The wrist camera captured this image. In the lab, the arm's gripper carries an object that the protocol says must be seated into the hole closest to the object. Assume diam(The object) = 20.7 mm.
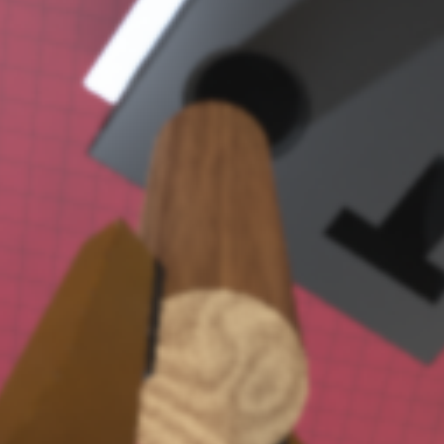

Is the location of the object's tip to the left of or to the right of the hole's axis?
left
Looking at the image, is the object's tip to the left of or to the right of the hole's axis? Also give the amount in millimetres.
3 mm left
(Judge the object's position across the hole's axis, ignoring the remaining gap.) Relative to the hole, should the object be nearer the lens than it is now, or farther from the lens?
Nearer
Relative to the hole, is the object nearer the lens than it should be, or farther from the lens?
Farther
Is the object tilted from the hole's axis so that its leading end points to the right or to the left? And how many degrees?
5° left
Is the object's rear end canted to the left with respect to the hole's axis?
no
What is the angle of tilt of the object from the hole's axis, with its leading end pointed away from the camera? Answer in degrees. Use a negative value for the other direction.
+12
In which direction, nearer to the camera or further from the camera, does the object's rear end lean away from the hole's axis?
nearer
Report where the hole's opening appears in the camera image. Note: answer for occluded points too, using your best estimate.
(246, 106)
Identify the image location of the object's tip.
(211, 158)
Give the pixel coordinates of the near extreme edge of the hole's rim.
(262, 57)
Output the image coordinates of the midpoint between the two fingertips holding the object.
(203, 351)
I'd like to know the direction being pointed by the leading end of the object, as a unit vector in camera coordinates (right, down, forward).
[-0.15, -0.27, 0.95]
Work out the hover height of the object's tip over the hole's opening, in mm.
22
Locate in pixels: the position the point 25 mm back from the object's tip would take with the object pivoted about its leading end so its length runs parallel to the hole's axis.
(190, 222)
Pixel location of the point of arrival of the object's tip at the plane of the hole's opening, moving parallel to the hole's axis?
(227, 111)
